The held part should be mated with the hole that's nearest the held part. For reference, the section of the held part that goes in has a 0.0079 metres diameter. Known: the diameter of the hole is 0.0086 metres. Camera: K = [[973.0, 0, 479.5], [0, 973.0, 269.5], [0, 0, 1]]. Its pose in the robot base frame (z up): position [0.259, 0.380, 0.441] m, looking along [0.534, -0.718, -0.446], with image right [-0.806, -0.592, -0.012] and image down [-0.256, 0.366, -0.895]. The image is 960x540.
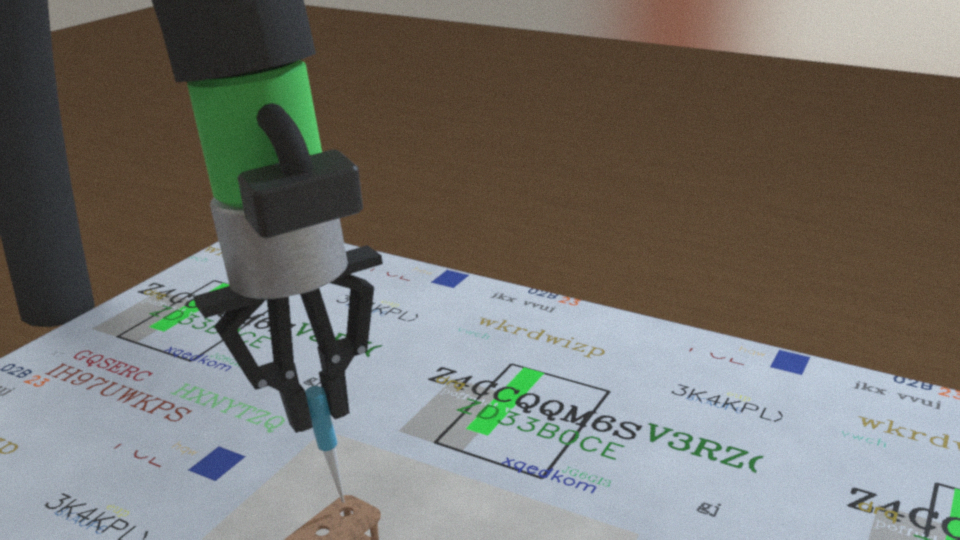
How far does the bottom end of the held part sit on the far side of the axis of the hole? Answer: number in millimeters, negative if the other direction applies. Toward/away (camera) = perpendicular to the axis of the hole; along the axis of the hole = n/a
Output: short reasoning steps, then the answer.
Lower end at (343, 501), hole at (346, 511)
Gap along the axis ≈ 6.4 mm
Pushed straight in, it lands at (344, 510)
Its miss has a component of 1.6 px away from the camera
Scale that way ≈ 1.09 px/mm
Offset = 1.6 / 1.09 = 1.5 mm
Answer: +1.5
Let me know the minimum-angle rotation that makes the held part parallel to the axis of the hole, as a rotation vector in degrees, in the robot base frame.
[11, 2, 0]
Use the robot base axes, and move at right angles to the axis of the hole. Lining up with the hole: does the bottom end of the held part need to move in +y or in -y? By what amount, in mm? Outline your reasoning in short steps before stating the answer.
Move right ≈ 1.4 mm, along [-0.68, -0.73, 0.00]
Move away from the camera ≈ -1.5 mm, along [0.73, -0.68, 0.00]
y: 1.4 × -0.73 + -1.5 × -0.68 = 0.0 mm
Answer: 0.0 mm
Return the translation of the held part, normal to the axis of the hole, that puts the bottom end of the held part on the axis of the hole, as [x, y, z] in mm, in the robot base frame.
[-2.0, 0.0, 0.0]
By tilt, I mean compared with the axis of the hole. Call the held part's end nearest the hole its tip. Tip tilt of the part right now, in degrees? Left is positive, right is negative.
-7°
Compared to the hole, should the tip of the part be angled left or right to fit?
Left.
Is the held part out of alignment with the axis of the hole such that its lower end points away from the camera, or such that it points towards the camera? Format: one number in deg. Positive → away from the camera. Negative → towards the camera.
+9
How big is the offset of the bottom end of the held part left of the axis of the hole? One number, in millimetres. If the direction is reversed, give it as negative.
+1.4
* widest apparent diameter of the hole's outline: 15 px
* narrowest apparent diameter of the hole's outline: 9 px
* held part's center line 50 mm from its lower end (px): (327, 443)
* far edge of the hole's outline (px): (346, 506)
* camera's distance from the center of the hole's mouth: 60.7 cm
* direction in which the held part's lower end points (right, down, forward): [0.10, 0.80, 0.59]
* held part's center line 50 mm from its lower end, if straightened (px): (336, 433)
